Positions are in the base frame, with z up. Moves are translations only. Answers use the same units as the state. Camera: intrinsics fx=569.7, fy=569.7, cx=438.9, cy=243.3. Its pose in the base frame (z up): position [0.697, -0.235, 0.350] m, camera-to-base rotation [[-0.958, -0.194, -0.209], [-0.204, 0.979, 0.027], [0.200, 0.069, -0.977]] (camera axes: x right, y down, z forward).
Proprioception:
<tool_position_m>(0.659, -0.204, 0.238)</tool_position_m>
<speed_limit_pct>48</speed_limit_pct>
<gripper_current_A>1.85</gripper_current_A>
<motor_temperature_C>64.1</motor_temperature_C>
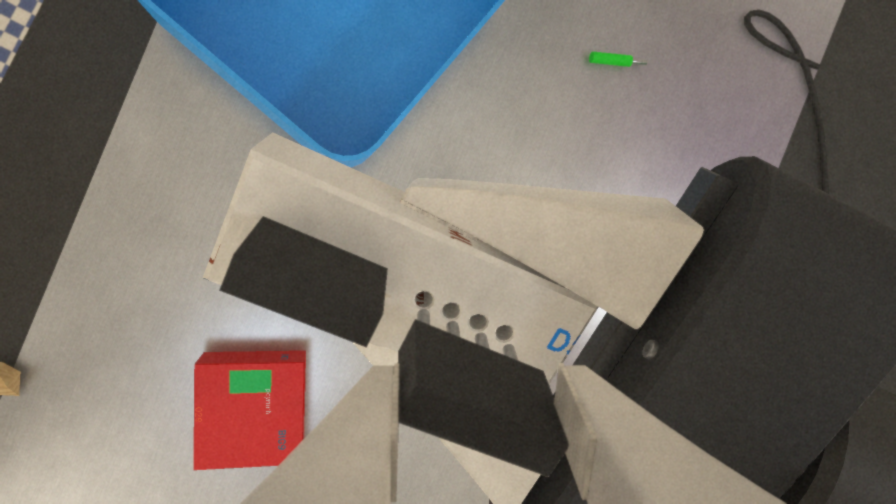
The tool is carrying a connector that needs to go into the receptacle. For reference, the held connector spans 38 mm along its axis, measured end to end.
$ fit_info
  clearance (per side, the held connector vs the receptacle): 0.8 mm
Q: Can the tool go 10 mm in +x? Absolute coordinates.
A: (0.669, -0.204, 0.238)
